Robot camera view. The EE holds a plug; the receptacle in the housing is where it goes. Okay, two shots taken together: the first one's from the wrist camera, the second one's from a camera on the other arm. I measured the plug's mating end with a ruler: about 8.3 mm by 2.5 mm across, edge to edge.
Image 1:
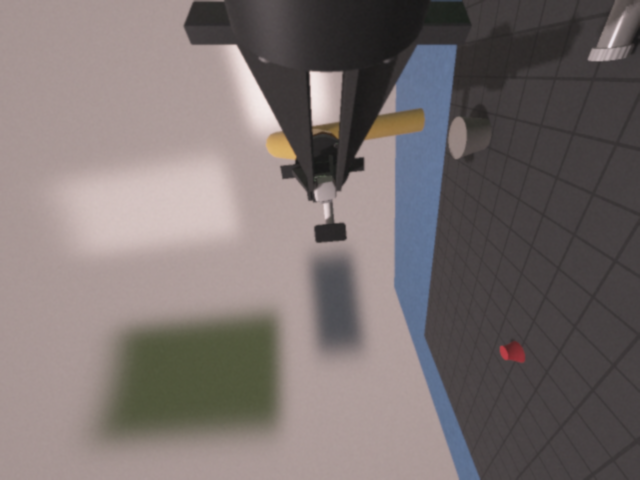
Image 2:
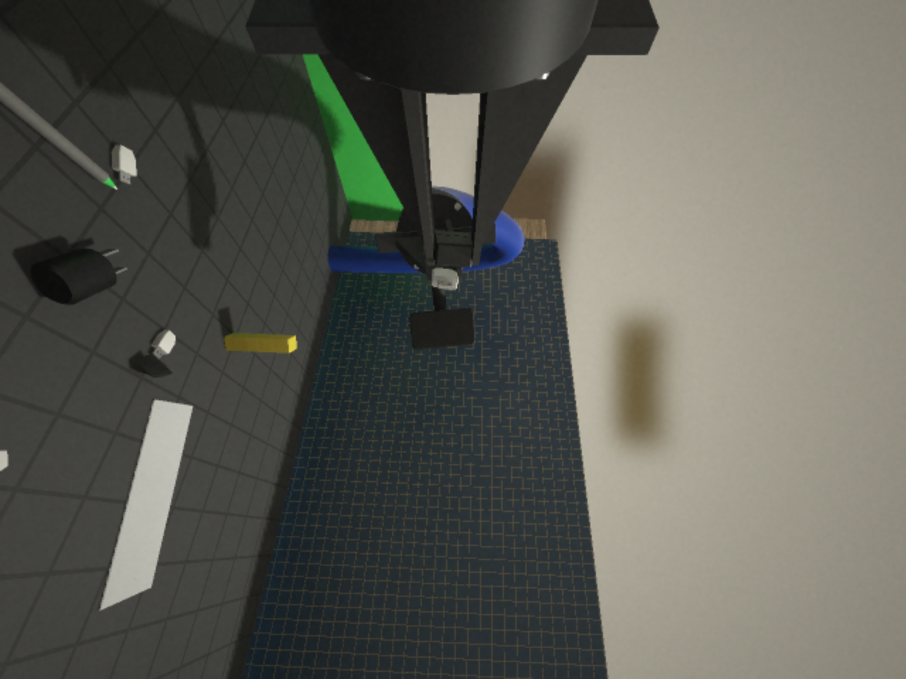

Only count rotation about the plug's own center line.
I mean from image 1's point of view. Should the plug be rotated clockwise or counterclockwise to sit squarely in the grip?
clockwise
